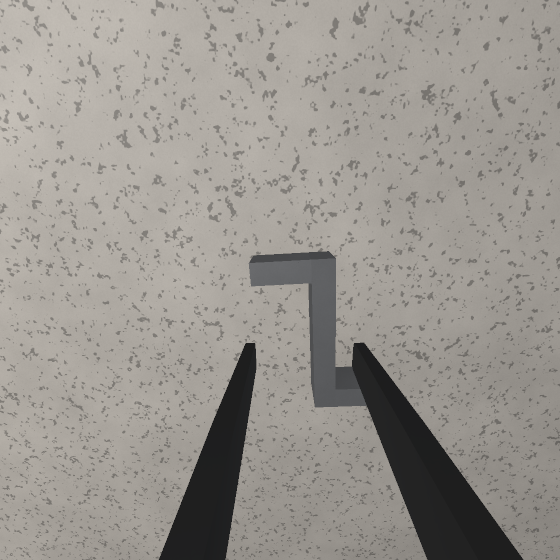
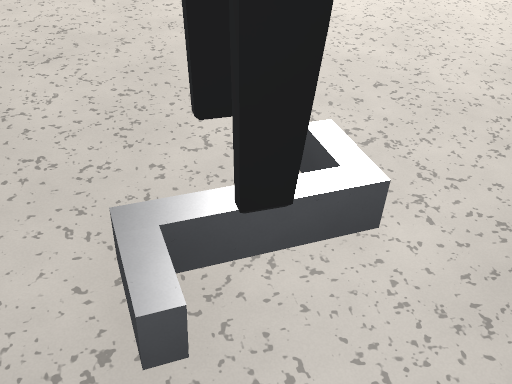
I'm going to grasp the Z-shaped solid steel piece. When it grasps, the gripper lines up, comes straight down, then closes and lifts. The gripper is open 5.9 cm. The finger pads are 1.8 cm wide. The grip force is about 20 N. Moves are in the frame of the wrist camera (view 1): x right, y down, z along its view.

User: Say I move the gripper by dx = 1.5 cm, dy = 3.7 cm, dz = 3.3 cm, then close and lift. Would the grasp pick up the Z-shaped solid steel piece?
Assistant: No.

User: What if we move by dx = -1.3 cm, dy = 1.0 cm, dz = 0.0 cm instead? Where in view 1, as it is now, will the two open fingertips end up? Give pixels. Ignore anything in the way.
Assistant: [234, 370] and [331, 370]

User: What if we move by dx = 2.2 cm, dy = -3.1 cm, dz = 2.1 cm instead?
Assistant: [290, 301] and [375, 301]

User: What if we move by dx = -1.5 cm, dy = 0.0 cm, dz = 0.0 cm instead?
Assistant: [232, 354] and [328, 354]
